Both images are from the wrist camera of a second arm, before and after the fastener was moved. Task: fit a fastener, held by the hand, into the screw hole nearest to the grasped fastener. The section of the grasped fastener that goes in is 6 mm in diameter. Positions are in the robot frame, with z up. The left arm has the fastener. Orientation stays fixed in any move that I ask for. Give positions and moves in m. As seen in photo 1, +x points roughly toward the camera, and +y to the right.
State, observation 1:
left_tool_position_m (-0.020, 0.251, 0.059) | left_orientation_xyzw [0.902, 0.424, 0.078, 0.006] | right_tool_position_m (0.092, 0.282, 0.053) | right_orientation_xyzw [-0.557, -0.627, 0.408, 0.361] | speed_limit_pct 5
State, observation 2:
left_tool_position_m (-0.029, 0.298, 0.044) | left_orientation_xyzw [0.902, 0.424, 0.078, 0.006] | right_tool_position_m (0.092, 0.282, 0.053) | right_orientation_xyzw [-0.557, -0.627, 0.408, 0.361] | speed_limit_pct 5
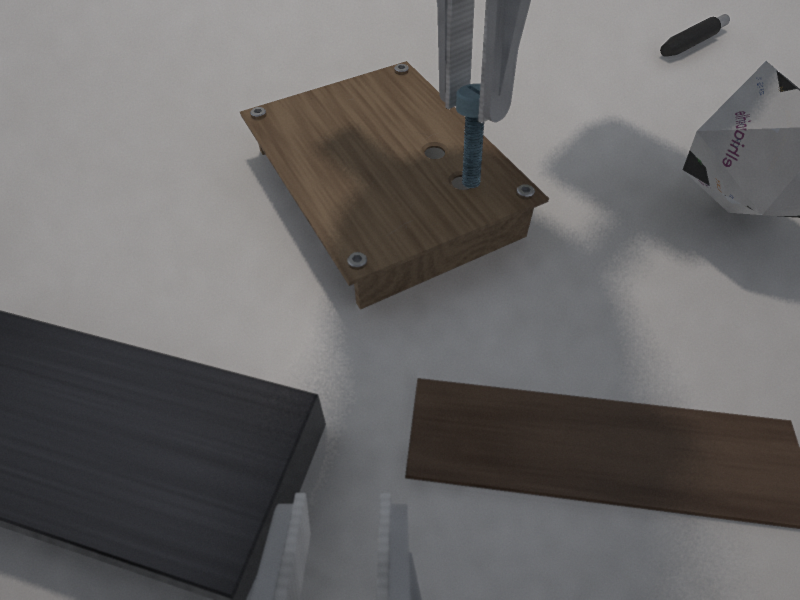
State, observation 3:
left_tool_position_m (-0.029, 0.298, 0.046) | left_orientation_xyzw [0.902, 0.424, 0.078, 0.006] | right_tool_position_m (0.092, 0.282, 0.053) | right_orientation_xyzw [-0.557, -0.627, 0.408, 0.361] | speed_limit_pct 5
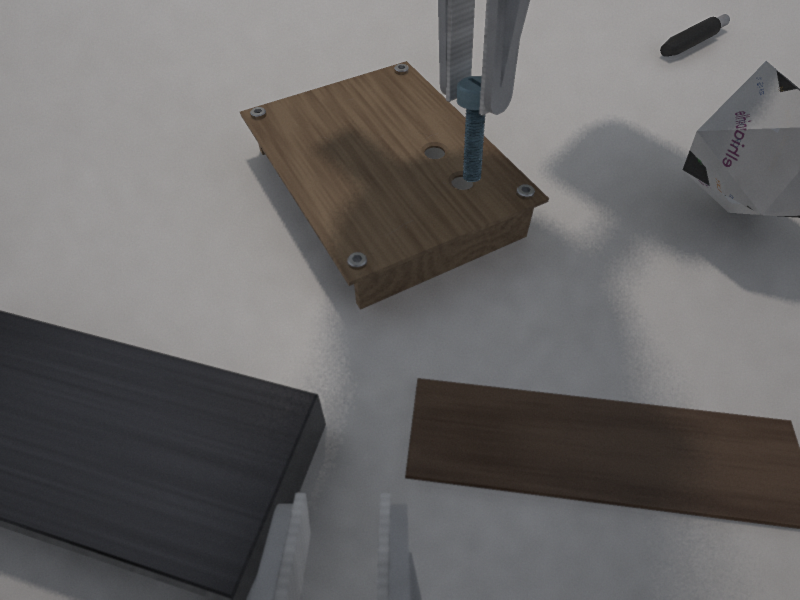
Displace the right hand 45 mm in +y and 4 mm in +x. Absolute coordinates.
(0.096, 0.327, 0.053)
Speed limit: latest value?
5%
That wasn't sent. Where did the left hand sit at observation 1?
(-0.020, 0.251, 0.059)
